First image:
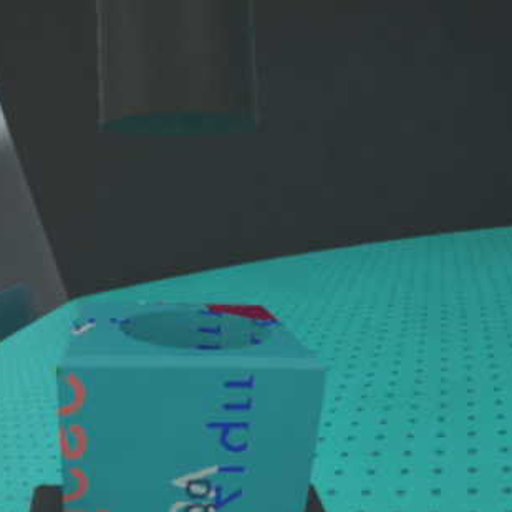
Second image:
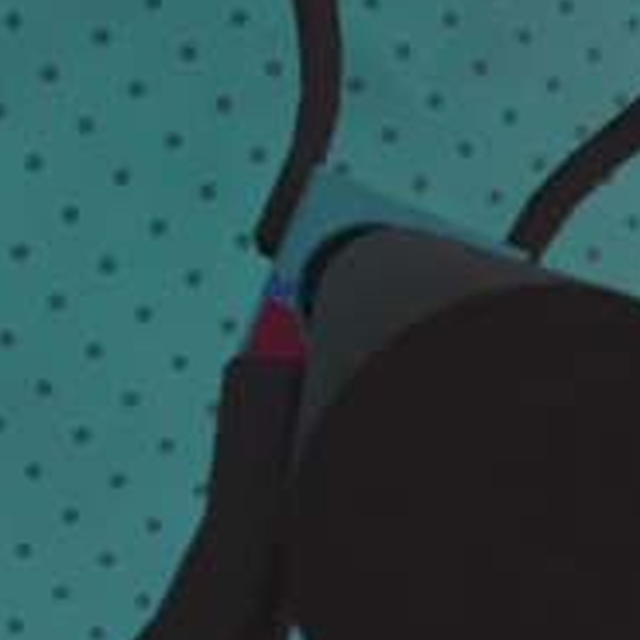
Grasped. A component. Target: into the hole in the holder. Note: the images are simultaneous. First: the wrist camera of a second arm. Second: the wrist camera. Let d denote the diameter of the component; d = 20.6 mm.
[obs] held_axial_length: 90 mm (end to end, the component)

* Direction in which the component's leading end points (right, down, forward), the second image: [0.00, -0.02, 1.00]
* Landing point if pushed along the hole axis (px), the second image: (390, 307)
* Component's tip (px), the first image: (179, 125)
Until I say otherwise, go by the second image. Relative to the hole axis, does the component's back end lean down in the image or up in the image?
Down
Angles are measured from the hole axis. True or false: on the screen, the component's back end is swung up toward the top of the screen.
False
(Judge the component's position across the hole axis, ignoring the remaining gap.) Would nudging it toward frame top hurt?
No
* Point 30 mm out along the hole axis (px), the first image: (200, 111)
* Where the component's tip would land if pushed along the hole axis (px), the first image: (175, 327)
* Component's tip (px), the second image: (402, 315)
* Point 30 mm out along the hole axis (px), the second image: (380, 305)
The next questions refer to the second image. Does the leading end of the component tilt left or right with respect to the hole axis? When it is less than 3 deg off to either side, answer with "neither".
neither
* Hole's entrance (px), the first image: (195, 327)
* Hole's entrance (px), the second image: (371, 299)
